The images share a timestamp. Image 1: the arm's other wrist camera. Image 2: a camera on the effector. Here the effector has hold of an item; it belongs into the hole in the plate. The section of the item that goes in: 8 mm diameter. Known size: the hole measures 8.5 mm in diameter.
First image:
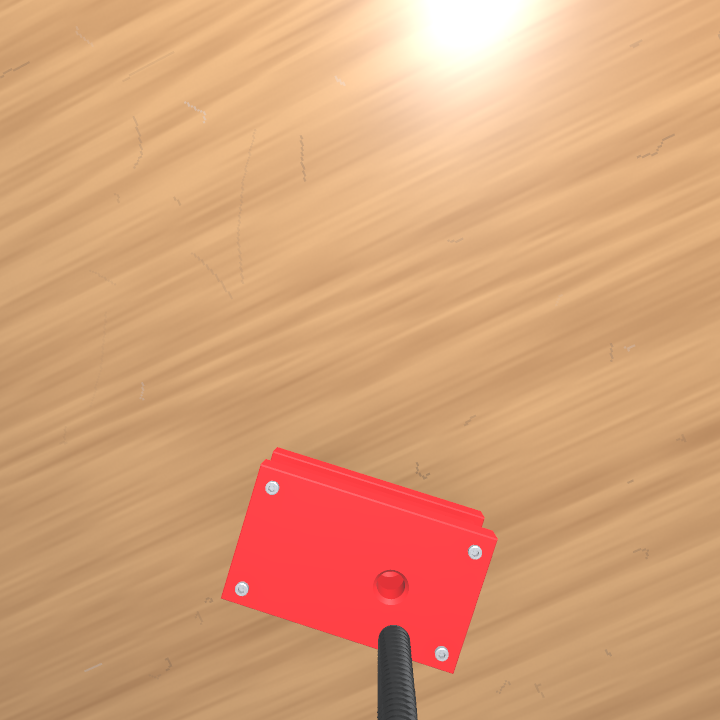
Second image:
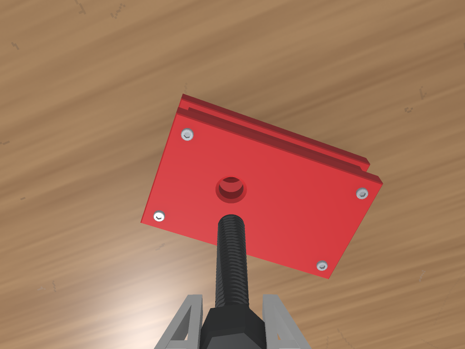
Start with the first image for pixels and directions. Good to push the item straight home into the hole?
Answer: Yes. It's lined up and straight, so slide it straight in.
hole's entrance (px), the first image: (390, 587)
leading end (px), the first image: (393, 639)
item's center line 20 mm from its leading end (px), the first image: (396, 706)
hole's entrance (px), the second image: (231, 189)
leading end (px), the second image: (231, 225)
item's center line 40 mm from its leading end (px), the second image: (232, 325)
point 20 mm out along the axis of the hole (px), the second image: (231, 220)
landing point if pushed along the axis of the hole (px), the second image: (231, 189)
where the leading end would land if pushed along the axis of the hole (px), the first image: (390, 588)
